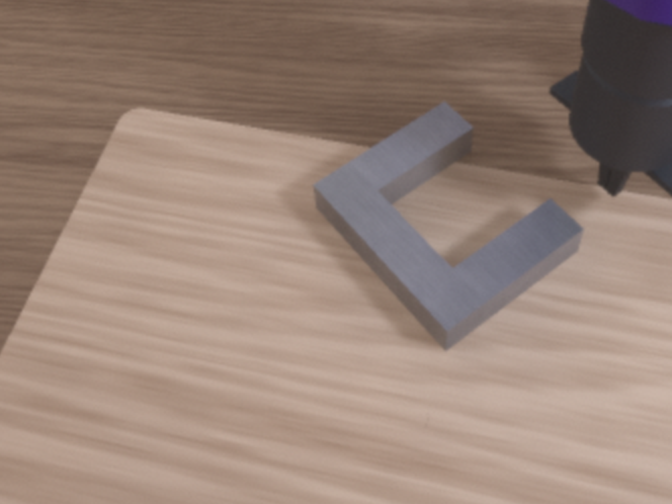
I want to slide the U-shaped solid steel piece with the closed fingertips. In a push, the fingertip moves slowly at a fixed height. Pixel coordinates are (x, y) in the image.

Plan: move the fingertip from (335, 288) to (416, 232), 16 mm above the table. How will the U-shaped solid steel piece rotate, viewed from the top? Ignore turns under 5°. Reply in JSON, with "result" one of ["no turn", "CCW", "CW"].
{"result": "no turn"}
